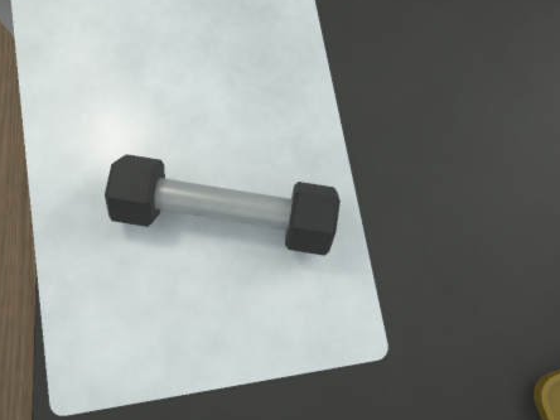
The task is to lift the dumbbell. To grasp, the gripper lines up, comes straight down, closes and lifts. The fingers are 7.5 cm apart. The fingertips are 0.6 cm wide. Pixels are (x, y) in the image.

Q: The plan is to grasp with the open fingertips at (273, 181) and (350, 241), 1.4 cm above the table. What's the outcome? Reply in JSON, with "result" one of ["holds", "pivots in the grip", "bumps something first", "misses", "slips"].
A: {"result": "pivots in the grip"}
